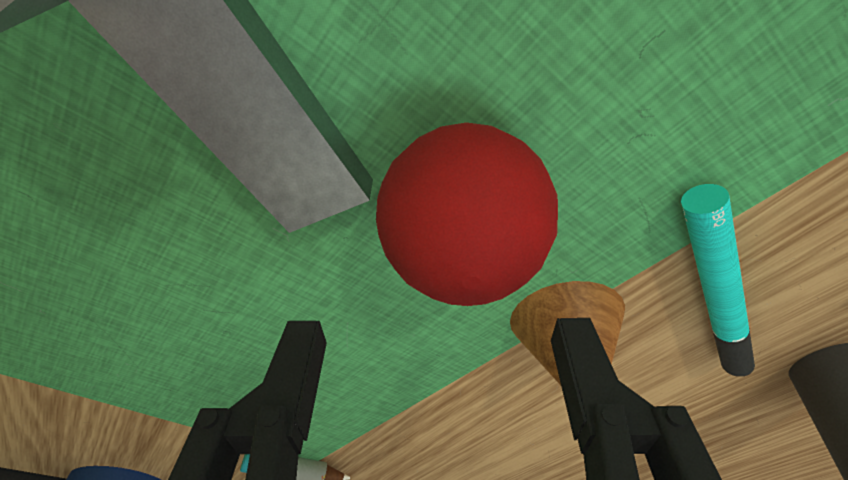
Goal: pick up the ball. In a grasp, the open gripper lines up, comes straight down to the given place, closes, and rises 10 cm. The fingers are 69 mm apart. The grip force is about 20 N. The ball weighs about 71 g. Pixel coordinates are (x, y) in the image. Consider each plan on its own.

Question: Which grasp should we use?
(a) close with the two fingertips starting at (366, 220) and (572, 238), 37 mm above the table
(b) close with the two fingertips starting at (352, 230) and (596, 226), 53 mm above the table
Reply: (a)

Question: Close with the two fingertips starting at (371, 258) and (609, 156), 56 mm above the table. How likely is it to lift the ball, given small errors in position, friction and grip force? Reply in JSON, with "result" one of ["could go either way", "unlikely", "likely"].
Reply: {"result": "unlikely"}

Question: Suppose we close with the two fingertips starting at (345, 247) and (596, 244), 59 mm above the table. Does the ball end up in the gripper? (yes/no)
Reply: no

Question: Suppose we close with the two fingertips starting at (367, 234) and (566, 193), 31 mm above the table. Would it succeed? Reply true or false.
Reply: true

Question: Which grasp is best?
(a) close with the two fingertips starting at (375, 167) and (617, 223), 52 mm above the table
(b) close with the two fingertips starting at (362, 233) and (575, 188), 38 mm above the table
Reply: (b)
